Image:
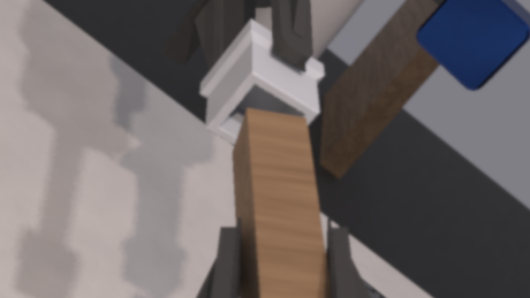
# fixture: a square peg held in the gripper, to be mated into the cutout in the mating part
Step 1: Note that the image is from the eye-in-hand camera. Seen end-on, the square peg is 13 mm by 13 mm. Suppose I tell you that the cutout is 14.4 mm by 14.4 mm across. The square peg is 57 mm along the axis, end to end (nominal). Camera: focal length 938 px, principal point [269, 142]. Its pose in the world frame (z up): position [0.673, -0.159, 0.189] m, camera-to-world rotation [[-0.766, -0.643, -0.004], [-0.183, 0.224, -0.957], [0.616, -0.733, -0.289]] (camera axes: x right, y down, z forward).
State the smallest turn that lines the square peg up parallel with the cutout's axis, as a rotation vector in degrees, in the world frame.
[4, 0, -7]

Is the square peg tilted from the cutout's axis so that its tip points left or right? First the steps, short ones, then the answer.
Tip at [268, 134]
30 mm back along its center line: [278, 238]
If it were straight, that would be at [270, 222]
The difference has a component of 7.9 px right
At about 5.28 px/mm, that's 7.9 / 5.28 = 1.5 mm
Its tail end leans asin(1.5 / 30) = 3° that way, so its tip points left
Answer: Left

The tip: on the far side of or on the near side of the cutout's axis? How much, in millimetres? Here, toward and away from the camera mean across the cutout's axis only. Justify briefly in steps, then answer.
Tip at [268, 134], cutout at [262, 121]
Gap along the axis ≈ 16.5 mm
Pushed straight in, it lands at [267, 94]
Its miss has a component of 27.2 px to the near side
Scale that way ≈ 3.66 px/mm
Offset = 27.2 / 3.66 = 7.4 mm
Answer: Near side, 7.4 mm

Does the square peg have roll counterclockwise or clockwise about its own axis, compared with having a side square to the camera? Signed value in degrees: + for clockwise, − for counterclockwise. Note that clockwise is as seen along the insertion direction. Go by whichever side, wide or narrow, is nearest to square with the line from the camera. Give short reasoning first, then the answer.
Across its tip, its midline runs from [241, 129] to [295, 138]
Square to the camera, that would run from [240, 136] to [296, 131]
So it's rolled about 19° clockwise
Answer: 19

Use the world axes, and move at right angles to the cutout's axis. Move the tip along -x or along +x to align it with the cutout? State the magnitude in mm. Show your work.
Move right ≈ -1.4 mm, along [-0.76, -0.19, 0.63]
Move to the far side ≈ 7.4 mm, along [-0.54, -0.36, -0.76]
x: -1.4 × -0.76 + 7.4 × -0.54 = -2.9 mm
Answer: -x, 2.9 mm

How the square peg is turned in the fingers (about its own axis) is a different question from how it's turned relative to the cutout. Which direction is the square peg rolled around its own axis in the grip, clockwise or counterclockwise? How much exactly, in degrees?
Clockwise, 16°

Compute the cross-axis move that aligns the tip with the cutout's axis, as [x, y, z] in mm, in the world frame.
[-3.0, -2.4, -6.5]

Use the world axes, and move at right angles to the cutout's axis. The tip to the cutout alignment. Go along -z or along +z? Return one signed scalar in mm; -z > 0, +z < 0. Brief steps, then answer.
Move right ≈ -1.4 mm, along [-0.76, -0.19, 0.63]
Move to the far side ≈ 7.4 mm, along [-0.54, -0.36, -0.76]
z: -1.4 × 0.63 + 7.4 × -0.76 = -6.5 mm
Answer: 6.5

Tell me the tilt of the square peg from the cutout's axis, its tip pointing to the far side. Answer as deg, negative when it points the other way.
-8

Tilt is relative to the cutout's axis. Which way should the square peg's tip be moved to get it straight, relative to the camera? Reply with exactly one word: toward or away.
away

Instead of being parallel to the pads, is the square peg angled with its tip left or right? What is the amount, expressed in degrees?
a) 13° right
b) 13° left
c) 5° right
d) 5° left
d

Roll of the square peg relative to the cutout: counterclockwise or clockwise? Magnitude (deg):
Counterclockwise, 21°

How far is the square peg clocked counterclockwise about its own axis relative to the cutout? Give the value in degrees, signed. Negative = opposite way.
21
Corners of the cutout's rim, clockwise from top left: [254, 84], [305, 115], [269, 156], [219, 127]
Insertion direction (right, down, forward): [-0.01, -0.56, 0.83]
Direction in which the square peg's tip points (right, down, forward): [-0.06, -0.67, 0.74]
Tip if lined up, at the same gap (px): [262, 162]
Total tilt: 8°
